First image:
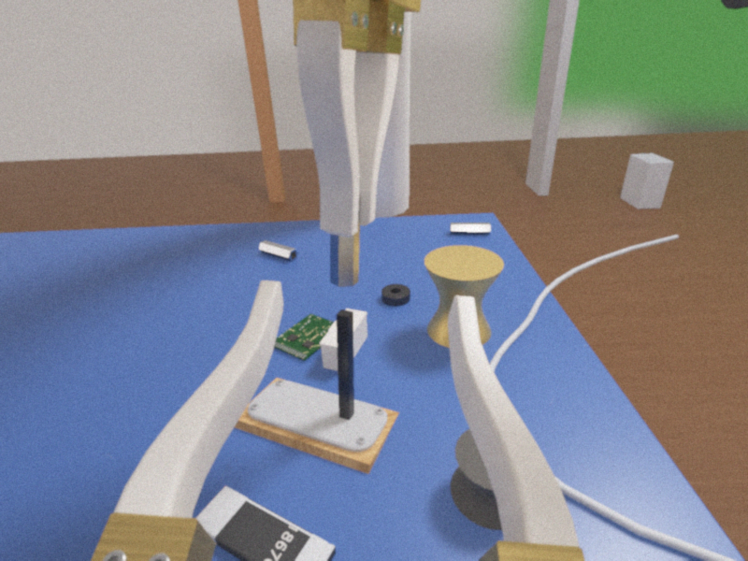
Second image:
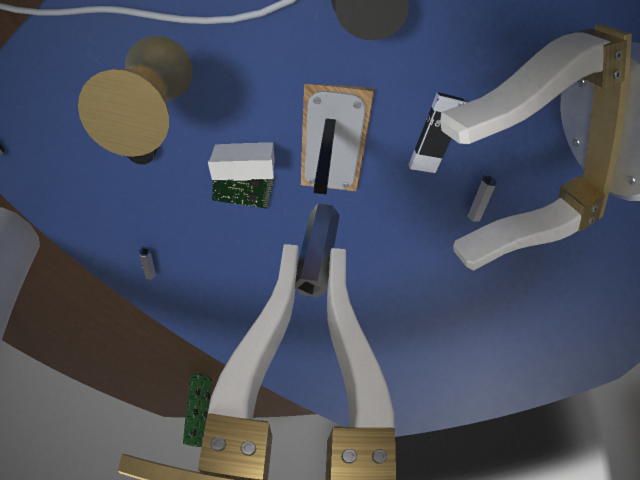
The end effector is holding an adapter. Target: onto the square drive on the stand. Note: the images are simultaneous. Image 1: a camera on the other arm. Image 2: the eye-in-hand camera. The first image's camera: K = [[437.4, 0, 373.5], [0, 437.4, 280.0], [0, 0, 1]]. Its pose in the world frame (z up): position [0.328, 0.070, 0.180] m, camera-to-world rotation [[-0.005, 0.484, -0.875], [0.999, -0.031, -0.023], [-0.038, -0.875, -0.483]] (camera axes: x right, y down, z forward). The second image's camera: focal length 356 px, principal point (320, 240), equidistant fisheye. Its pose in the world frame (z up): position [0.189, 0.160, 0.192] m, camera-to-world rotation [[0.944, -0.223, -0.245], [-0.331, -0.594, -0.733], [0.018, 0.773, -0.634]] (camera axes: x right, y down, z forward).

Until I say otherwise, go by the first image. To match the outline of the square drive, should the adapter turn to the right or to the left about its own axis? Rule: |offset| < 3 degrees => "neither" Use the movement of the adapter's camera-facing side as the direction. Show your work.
Across its leading end, its midline runs from (334, 285) to (354, 280)
Matched to the square drive, that would run from (338, 286) to (349, 279)
So it's rolled about 27° to the left
So: right
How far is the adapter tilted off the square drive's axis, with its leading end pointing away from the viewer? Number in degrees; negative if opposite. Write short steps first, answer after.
If it were straight, the adapter would be seen about 67° from end-on
It's seen about 70° from end-on
Its tail end leans 70 - 67 = 3° away from the viewer, so its leading end points toward the viewer
So: -3
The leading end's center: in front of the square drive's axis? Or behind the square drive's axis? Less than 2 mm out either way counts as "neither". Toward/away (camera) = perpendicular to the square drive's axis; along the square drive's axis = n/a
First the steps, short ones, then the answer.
The first image: leading end at (344, 282), square drive at (344, 313)
The second image: leading end at (325, 213), square drive at (320, 189)
Let g be the gap along the axis, d the offset away from the first image's camera, and s the offset to the right in the first image
s ≈ 0.2 mm
In the first image it looks 13.7 mm out along the axis: 0.89 g + 0.45 d = 13.7
In the second image it looks 3.6 mm across the axis (right is positive): -0.87 d - 0.5 s = 3.6
Solving: g = 17.5 mm, d = -4.3 mm
So: in front
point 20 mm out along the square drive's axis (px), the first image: (343, 274)
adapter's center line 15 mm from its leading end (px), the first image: (344, 250)
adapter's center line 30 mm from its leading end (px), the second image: (313, 267)
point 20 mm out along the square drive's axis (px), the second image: (316, 219)
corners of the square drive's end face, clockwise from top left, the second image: (314, 183), (327, 184), (326, 194), (313, 193)
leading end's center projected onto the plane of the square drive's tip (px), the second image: (328, 186)
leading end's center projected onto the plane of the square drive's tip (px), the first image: (345, 317)
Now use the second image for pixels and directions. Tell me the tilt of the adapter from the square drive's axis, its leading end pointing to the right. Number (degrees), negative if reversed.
4
